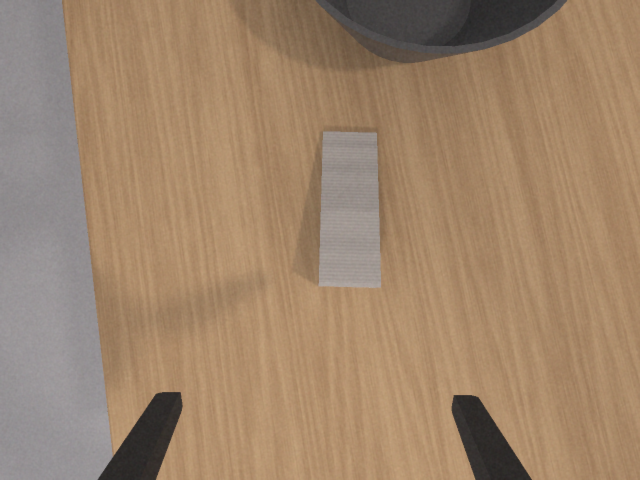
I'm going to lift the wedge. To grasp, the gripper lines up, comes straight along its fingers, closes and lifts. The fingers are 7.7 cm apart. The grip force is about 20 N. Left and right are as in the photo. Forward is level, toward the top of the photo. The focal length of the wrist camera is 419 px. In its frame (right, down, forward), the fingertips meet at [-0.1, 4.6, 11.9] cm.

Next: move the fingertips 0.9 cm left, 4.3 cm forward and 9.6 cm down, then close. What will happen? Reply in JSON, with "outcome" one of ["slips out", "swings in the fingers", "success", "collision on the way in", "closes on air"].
{"outcome": "collision on the way in"}

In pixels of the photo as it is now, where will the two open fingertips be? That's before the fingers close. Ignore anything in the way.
[226, 267] and [373, 269]

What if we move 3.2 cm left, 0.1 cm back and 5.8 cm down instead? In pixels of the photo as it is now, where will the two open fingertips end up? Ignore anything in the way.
[149, 367] and [333, 369]

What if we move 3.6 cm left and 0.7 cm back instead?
[54, 423] and [327, 426]

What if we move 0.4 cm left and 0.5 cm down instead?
[173, 394] and [432, 397]
